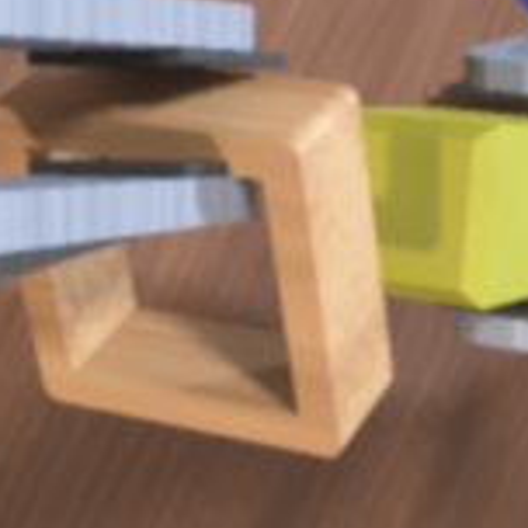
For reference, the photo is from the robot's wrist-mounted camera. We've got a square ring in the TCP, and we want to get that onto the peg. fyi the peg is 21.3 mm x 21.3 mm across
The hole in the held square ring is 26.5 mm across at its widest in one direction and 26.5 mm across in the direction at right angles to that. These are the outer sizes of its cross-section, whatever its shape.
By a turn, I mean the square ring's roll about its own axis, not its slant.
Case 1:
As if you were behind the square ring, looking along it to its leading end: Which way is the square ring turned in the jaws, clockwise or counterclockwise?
Clockwise
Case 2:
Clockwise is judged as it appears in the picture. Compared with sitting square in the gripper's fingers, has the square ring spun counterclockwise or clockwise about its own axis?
Clockwise
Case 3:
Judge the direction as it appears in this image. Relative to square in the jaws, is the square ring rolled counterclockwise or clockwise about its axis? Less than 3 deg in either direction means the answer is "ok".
Clockwise
